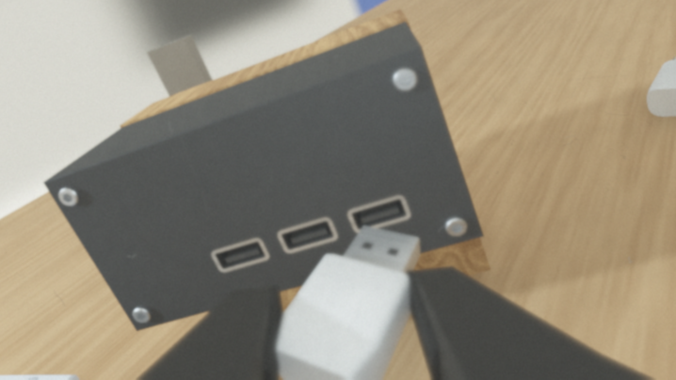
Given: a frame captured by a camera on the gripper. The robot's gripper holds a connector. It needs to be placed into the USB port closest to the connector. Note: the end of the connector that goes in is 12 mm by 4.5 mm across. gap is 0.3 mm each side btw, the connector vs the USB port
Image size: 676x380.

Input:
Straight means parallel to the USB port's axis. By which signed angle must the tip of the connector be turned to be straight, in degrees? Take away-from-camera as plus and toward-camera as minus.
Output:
+5.5°
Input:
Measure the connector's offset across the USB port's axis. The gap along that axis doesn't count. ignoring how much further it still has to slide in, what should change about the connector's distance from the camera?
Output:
make it farther
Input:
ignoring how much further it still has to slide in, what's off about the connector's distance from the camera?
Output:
it's too close
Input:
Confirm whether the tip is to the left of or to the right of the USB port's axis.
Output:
right
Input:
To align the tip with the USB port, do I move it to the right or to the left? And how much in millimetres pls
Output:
left, 2.3 mm
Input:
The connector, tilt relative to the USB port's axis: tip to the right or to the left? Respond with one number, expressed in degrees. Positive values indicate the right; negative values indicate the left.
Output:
24.0
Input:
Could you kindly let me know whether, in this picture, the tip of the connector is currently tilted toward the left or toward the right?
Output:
The tip is tilted toward the right.
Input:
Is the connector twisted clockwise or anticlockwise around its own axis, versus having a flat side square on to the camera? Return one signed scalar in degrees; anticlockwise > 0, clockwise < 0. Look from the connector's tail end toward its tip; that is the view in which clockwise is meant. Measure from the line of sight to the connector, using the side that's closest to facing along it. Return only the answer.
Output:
26.2
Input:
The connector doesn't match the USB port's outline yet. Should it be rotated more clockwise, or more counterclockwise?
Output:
It should be rotated more counterclockwise.
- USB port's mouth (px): (378, 214)
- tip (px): (391, 239)
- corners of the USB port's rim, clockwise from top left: (350, 213), (400, 198), (407, 215), (358, 230)
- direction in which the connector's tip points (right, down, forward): [0.46, -0.40, 0.79]
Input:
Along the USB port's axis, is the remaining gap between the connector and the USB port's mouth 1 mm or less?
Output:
no
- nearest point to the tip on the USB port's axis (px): (381, 258)
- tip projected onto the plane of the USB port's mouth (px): (387, 198)
